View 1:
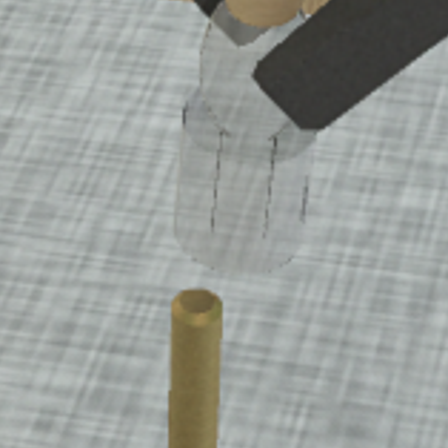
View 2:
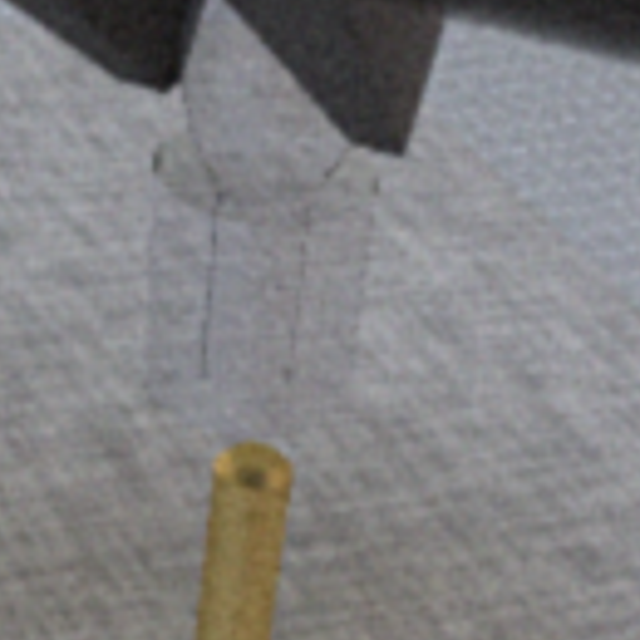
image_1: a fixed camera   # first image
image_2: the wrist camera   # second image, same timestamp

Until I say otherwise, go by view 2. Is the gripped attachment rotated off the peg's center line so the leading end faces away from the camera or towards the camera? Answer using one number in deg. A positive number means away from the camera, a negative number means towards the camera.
+3.0

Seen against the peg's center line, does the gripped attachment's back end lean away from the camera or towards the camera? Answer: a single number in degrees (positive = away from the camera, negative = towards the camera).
-3.0

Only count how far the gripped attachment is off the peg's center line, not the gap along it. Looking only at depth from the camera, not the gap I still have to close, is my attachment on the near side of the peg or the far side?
It's on the near side.

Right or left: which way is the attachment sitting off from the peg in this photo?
left

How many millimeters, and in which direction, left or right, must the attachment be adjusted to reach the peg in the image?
1.7 mm, right

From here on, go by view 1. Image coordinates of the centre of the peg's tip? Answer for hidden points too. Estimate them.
[197, 300]

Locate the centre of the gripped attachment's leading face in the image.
[238, 230]

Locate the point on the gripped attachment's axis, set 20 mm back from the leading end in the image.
[250, 116]

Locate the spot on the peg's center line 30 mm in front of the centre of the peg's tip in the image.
[202, 137]

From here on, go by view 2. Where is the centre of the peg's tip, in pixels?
[255, 455]

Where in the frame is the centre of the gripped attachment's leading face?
[244, 380]

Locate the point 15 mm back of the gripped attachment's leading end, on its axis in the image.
[261, 221]

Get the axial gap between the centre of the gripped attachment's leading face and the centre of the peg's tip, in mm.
10.8 mm

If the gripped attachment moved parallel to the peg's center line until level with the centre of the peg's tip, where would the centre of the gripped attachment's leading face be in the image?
[231, 488]

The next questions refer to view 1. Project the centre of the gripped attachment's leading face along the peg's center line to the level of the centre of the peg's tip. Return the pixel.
[235, 286]
